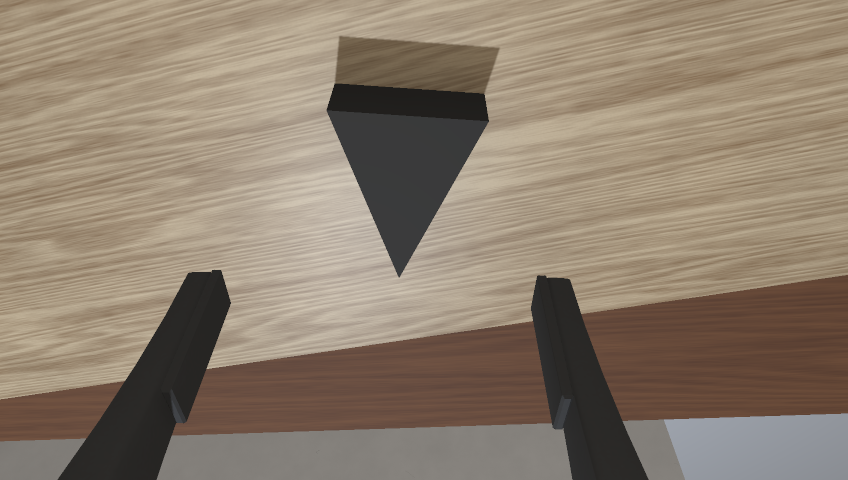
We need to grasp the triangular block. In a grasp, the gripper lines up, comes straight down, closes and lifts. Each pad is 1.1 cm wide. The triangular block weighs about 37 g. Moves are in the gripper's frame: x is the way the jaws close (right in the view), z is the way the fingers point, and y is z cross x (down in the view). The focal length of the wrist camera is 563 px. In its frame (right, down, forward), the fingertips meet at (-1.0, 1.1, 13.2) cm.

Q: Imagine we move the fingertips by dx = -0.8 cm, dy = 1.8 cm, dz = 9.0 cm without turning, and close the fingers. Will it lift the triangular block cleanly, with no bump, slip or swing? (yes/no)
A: yes

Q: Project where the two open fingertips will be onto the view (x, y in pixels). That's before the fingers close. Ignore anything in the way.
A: (283, 152) and (473, 155)
